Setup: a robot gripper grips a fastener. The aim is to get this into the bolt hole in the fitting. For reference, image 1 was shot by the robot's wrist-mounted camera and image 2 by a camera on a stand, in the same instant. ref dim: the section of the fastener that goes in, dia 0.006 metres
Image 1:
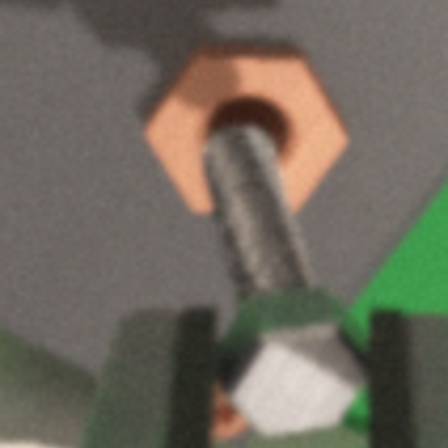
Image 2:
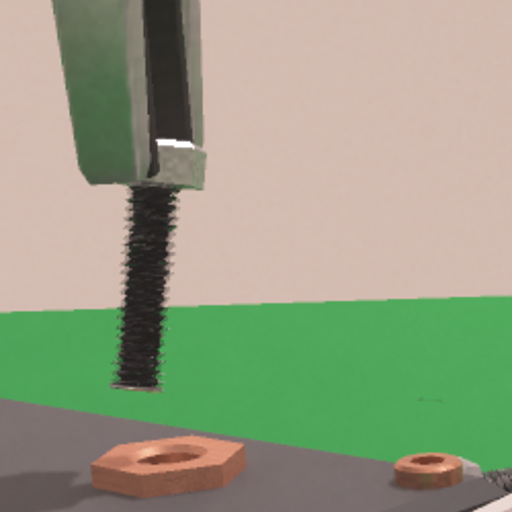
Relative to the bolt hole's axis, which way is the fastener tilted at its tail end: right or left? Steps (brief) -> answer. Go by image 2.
Tip at (136, 389)
20 mm back along its center line: (152, 200)
If it were straight, that would be at (118, 201)
The difference has a component of 34.4 px right
At about 9.58 px/mm, that's 34.4 / 9.58 = 3.6 mm
Its tail end leans asin(3.6 / 20) = 10° that way, so its tip points left
Answer: right

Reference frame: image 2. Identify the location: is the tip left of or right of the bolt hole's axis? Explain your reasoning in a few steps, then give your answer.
Tip at (136, 389), bolt hole at (168, 454)
Gap along the axis ≈ 7.2 mm
Pushed straight in, it lands at (142, 456)
Its miss has a component of 25.4 px left
Scale that way ≈ 9.47 px/mm
Offset = 25.4 / 9.47 = 2.7 mm
Answer: left

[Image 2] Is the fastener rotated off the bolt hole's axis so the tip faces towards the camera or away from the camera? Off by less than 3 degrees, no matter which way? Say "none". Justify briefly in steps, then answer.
If it were straight, the fastener would be seen about 79° from end-on
It's seen about 88° from end-on
Its tail end leans 88 - 79 = 9° away from the camera, so its tip points towards the camera
Answer: towards

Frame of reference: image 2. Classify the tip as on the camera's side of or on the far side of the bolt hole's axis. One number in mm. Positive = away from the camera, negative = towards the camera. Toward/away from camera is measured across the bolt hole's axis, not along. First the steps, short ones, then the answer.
Image 2: tip at (136, 389), bolt hole at (168, 454)
Image 1: tip at (236, 154), bolt hole at (246, 137)
Let g be the gap along the axis, d the offset away from image 2's camera, and s the offset to the right in image 2
s ≈ -2.7 mm
In image 2 it looks 7.0 mm out along the axis: 0.97 g + 0.23 d = 7.0
In image 1 it looks -0.7 mm across the axis (right is positive): 0.93 d + 0.37 s = -0.7
Solving: g = 7.1 mm, d = 0.3 mm
Answer: 0.3
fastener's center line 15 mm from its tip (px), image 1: (270, 279)
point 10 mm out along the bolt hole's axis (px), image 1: (242, 202)
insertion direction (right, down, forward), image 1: [-0.04, -0.38, 0.92]
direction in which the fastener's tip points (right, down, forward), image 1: [-0.24, -0.49, 0.84]
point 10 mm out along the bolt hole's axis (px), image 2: (159, 361)
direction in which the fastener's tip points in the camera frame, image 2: [-0.09, 1.00, 0.00]
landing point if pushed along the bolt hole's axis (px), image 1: (239, 109)

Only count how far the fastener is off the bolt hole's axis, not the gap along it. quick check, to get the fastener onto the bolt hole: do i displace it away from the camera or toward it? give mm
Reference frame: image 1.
away from the camera, 2.6 mm

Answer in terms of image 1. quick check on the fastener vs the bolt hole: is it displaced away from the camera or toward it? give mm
toward the camera, 2.6 mm
